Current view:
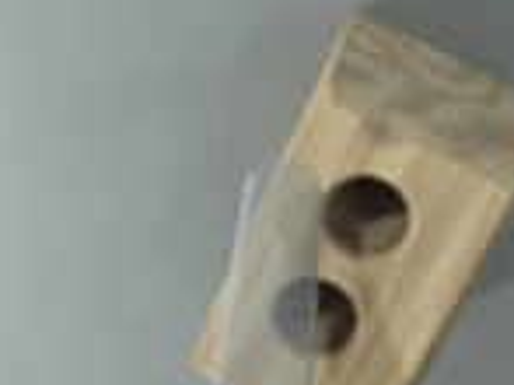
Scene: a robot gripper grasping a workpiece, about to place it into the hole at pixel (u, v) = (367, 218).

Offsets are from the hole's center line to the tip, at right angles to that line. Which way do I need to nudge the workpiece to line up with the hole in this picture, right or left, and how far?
Right, 11 mm

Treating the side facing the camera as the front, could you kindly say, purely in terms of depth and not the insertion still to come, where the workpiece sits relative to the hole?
In front of it

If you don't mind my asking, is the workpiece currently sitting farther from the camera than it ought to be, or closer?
closer

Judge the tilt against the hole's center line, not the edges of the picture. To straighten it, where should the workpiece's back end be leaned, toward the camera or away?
It should be leaned toward the camera.

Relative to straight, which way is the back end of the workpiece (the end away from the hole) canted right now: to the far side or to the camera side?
Far side

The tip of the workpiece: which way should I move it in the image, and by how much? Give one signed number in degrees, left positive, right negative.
-7°
